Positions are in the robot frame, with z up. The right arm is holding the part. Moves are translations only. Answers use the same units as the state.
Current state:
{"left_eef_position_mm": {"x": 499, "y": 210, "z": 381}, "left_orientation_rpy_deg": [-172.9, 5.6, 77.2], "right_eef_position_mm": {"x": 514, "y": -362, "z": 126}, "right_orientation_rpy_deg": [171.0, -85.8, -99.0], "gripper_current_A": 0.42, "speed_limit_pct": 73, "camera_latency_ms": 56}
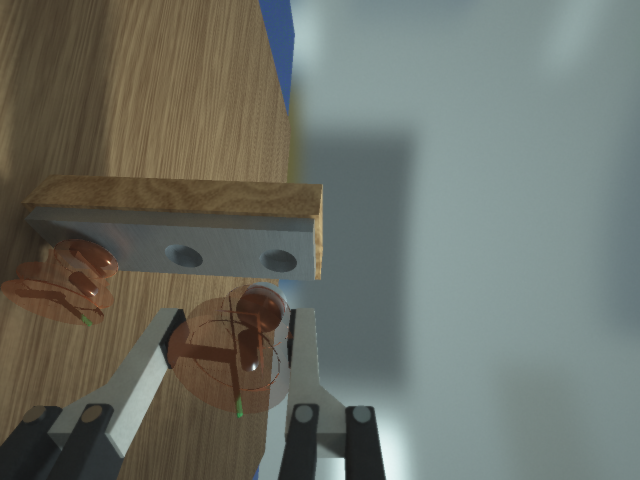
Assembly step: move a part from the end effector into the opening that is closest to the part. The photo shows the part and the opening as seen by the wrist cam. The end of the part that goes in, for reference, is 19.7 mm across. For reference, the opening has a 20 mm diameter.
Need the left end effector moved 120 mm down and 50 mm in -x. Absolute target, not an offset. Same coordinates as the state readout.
{"x": 449, "y": 210, "z": 261}

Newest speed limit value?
73%
